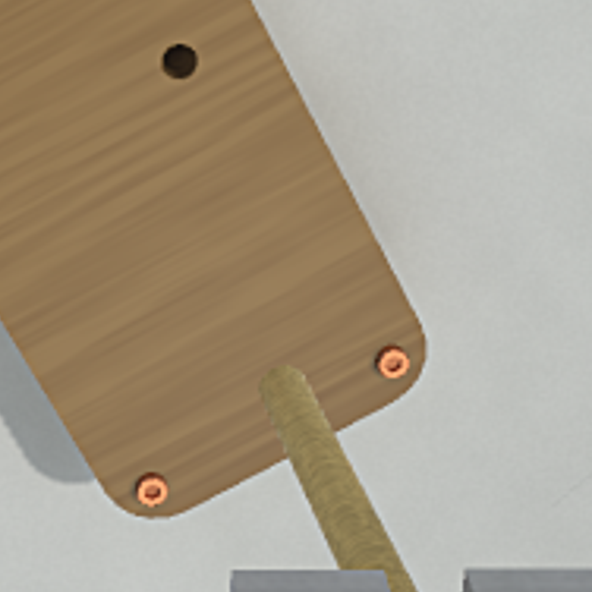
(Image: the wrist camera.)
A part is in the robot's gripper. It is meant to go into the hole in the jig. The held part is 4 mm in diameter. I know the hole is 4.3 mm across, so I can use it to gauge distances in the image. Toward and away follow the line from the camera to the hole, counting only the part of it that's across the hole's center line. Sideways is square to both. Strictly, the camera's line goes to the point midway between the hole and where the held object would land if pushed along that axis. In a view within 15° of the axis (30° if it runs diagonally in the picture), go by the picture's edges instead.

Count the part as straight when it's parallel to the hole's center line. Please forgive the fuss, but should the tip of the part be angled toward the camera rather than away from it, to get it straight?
No
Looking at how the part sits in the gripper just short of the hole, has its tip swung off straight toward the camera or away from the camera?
Its tip has swung 4° toward the camera.
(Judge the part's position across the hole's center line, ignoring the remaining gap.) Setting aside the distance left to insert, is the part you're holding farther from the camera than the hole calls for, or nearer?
Farther
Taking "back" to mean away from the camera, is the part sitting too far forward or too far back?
too far back
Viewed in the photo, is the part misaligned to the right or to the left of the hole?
Left
